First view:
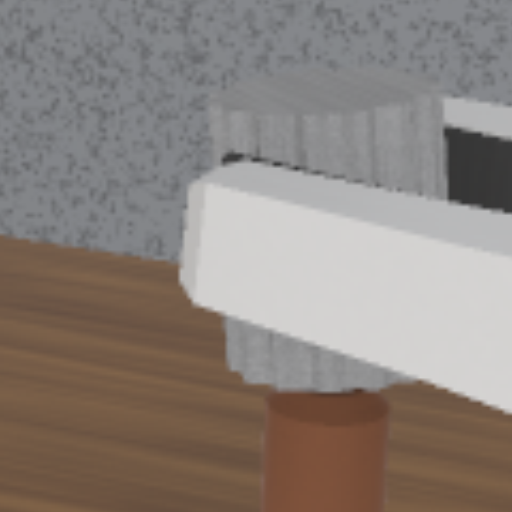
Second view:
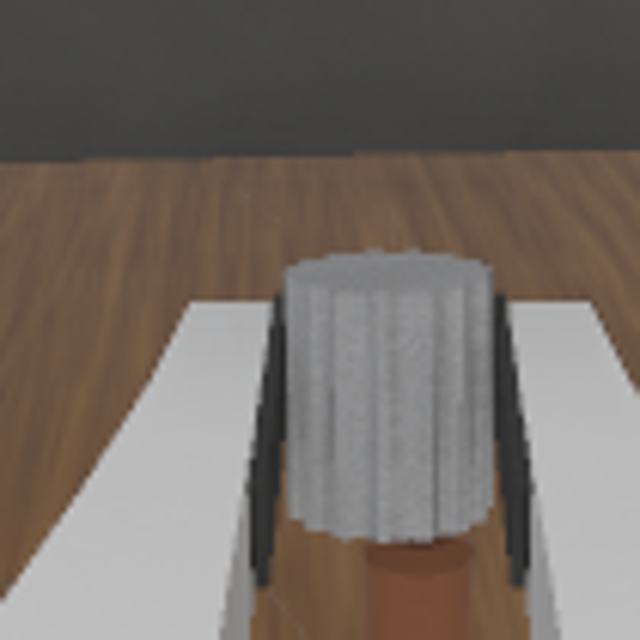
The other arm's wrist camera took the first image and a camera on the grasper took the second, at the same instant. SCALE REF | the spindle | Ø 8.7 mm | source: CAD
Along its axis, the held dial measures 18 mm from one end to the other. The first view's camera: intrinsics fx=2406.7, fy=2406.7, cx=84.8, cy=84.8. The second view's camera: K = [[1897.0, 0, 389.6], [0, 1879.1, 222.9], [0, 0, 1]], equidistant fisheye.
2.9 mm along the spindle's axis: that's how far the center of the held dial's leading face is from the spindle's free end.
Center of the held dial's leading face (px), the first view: [341, 355]
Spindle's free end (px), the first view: [329, 381]
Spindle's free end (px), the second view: [418, 532]
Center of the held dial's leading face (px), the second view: [389, 507]
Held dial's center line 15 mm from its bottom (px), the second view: [388, 316]
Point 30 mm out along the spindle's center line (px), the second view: [420, 158]
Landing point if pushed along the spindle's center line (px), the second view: [389, 541]
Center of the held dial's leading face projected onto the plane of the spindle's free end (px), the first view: [338, 396]

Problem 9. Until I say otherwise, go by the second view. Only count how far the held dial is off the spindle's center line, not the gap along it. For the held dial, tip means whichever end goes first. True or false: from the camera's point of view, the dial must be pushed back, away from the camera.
True

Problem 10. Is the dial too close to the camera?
Yes.

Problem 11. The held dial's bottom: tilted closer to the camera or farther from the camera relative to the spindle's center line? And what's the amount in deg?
Closer, 7°

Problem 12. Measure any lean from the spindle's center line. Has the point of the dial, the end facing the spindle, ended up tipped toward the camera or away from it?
Toward the camera
